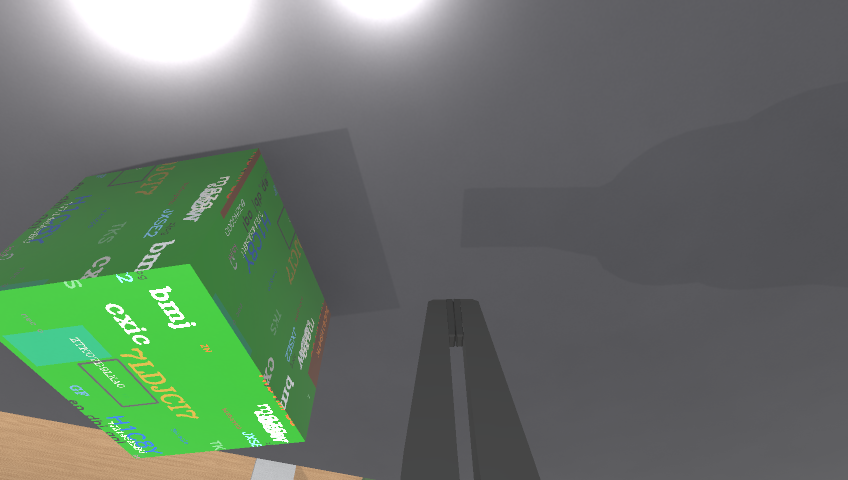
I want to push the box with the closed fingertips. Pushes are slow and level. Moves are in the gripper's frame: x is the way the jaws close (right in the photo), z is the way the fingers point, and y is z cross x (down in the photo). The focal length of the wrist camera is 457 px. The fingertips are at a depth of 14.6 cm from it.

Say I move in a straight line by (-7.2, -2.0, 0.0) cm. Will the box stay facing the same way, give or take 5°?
No

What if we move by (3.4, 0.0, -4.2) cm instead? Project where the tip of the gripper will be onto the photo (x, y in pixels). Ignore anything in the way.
(600, 424)

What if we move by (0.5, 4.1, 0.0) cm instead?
(461, 380)

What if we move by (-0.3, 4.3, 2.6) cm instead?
(437, 330)

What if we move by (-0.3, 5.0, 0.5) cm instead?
(440, 382)
